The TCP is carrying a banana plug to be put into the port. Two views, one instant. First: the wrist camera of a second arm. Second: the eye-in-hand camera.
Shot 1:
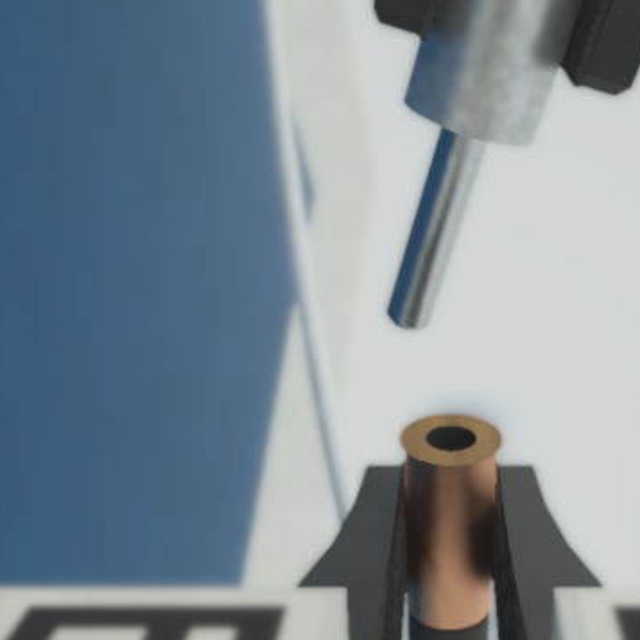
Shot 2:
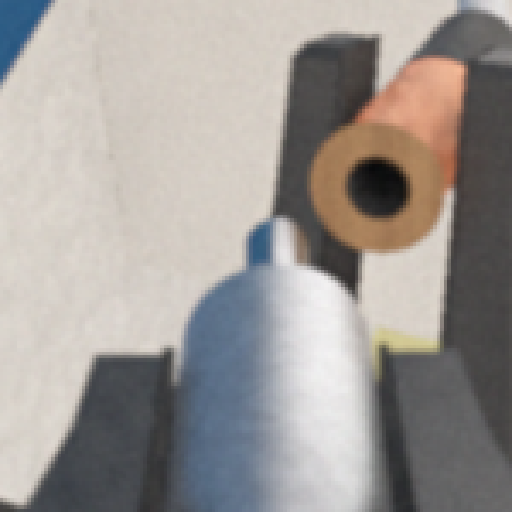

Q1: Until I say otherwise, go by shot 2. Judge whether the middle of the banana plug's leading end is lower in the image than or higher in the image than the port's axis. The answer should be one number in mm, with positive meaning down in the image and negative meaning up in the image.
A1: +0.4
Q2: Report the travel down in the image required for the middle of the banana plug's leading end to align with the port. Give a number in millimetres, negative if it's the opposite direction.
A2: -0.4
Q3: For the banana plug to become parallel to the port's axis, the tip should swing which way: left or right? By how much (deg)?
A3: 16 degrees right
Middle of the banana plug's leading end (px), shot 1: [406, 323]
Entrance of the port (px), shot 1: [451, 438]
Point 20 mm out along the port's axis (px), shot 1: [453, 229]
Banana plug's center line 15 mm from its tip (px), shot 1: [457, 157]
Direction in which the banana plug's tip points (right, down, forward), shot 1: [-0.29, 0.84, 0.46]
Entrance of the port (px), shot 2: [378, 188]
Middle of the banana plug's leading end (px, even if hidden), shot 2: [275, 244]
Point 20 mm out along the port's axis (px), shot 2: [300, 291]
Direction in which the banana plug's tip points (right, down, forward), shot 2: [-0.02, -0.35, 0.94]
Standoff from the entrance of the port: 11.7 mm
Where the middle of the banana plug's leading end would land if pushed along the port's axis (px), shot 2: [322, 188]
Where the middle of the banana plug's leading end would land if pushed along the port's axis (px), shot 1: [407, 440]
